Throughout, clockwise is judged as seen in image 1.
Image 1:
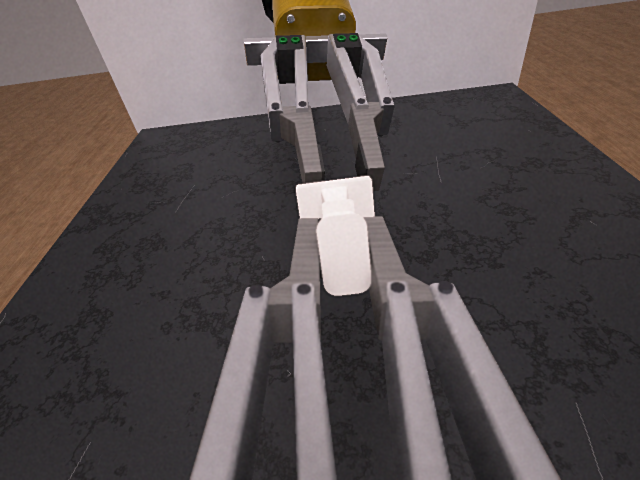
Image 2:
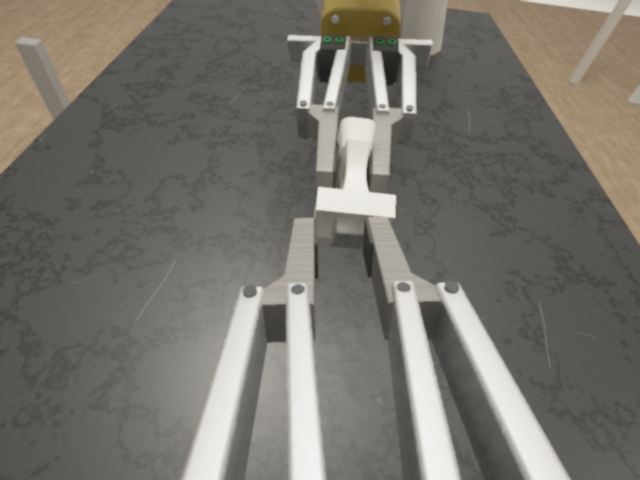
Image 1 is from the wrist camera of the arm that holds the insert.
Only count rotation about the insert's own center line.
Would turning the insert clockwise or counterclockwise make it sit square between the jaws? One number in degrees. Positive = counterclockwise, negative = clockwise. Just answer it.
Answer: -6
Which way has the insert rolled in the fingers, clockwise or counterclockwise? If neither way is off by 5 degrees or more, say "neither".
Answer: counterclockwise
